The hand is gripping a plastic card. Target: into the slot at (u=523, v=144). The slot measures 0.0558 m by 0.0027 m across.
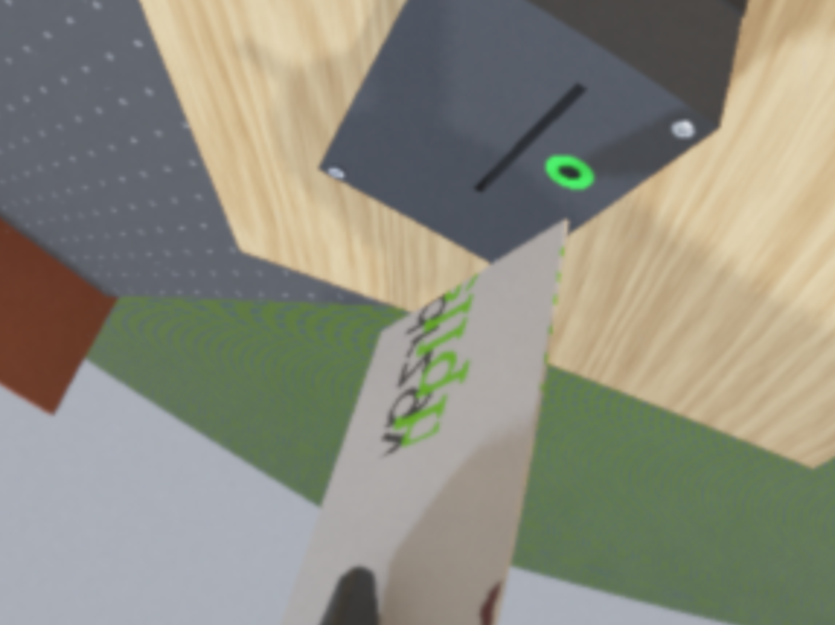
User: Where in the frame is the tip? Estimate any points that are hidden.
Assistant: [466, 281]
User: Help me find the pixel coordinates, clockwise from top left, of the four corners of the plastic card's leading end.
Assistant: [385, 328], [559, 222], [562, 225], [388, 331]
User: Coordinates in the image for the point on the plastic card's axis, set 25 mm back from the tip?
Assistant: [441, 376]
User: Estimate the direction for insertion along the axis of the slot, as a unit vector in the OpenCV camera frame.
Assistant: [0.40, -0.87, 0.28]
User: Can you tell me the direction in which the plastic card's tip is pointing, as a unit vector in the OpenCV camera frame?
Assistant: [0.28, -0.76, 0.58]
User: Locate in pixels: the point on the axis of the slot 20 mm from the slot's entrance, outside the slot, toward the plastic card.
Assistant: [496, 211]
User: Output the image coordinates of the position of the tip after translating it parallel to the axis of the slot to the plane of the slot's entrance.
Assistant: [528, 130]
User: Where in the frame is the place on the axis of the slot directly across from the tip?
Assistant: [462, 293]
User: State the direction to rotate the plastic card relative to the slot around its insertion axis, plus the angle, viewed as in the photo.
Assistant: counterclockwise, 15°
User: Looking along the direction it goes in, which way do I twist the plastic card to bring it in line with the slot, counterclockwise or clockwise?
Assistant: Twist it 15° counterclockwise.
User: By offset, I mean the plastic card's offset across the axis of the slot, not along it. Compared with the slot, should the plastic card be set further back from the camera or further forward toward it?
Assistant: Further back
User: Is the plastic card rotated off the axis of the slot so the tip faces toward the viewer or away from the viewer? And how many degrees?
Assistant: 19 degrees away
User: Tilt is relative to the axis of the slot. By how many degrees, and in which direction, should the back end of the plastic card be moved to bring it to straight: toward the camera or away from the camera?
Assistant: 19°, away from the camera
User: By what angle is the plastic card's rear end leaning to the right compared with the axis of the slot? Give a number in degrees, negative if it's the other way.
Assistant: +6
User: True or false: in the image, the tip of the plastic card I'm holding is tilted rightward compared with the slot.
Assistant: False
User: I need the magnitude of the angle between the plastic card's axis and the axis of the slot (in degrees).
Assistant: 20
